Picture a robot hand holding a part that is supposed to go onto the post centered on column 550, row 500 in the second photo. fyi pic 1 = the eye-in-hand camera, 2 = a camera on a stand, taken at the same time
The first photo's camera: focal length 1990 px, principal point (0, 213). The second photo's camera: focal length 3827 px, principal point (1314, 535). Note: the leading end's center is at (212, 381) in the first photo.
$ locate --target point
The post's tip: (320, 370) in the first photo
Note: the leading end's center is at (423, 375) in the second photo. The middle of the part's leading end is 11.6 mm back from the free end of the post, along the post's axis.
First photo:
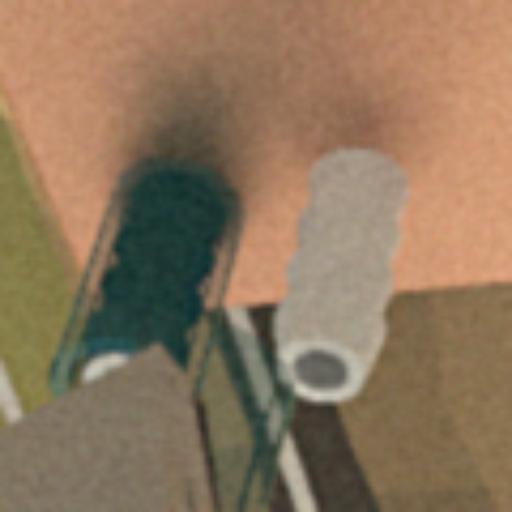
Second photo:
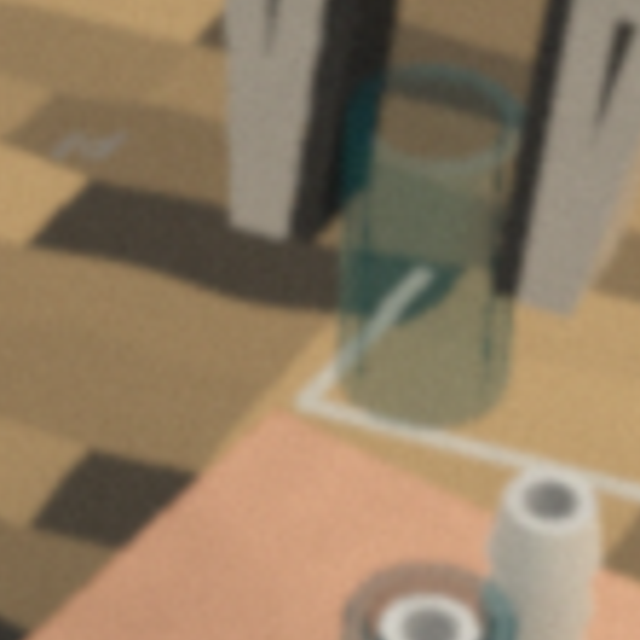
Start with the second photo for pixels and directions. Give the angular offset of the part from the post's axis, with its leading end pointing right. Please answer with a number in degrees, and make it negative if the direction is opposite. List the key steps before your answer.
Leading end at (423, 375)
20 mm back along its center line: (433, 182)
If it were straight, that would be at (442, 183)
The difference has a component of 9.3 px left
At about 13.2 px/mm, that's 9.3 / 13.2 = 0.7 mm
Its back end leans asin(0.7 / 20) = 2° that way, so its leading end points right
So: 2

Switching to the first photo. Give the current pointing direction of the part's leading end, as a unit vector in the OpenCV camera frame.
[0.29, -0.62, 0.73]

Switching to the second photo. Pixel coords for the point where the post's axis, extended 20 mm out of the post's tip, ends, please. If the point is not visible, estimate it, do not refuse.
(575, 320)

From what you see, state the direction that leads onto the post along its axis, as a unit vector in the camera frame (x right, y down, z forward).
[-0.23, 0.71, 0.66]

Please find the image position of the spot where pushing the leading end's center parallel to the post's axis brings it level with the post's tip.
(412, 478)

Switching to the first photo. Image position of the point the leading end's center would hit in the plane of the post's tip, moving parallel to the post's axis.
(237, 286)
